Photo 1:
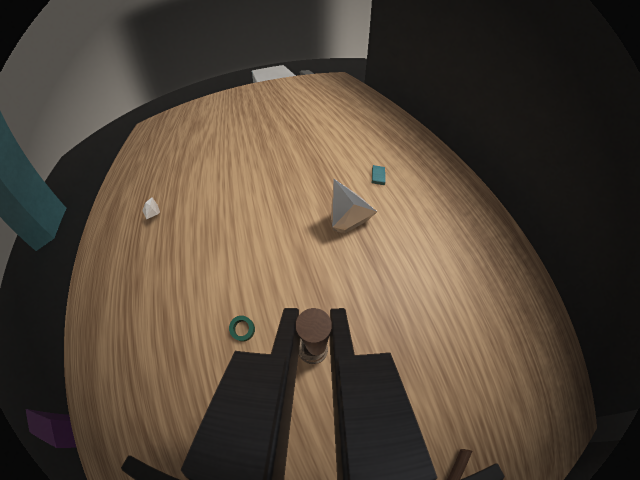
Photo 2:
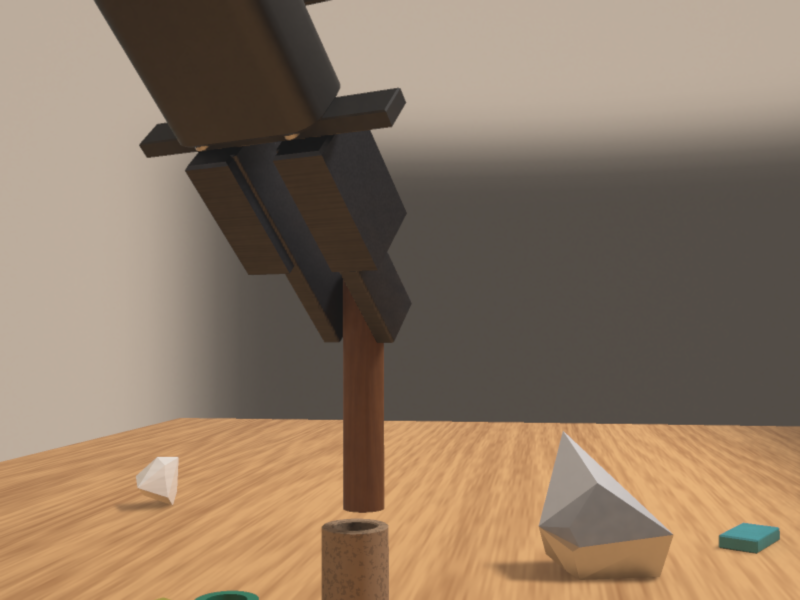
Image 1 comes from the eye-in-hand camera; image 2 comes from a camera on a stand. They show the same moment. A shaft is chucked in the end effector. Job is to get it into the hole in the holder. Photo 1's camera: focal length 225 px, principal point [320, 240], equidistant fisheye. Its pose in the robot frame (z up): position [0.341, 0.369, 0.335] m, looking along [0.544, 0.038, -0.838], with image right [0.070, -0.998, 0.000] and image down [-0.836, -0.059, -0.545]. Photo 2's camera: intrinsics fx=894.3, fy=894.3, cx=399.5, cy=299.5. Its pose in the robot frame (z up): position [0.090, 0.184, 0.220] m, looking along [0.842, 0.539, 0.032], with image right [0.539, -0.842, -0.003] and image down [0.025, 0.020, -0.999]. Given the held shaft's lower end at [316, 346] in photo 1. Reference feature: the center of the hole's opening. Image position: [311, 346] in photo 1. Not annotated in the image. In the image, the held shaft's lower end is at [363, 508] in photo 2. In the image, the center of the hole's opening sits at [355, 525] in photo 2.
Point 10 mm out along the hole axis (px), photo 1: [311, 344]
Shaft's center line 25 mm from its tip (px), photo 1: [316, 342]
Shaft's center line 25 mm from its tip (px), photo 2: [363, 439]
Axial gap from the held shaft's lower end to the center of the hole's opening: 7 mm
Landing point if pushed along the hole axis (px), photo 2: [363, 527]
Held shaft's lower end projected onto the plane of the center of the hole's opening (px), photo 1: [316, 346]

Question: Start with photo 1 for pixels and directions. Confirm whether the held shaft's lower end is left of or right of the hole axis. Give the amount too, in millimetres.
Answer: 4 mm right

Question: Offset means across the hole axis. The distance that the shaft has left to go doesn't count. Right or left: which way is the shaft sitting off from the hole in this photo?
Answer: right

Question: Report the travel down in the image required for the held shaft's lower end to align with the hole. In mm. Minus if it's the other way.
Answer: -1

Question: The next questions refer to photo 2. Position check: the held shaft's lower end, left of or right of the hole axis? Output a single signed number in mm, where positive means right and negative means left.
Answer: 3
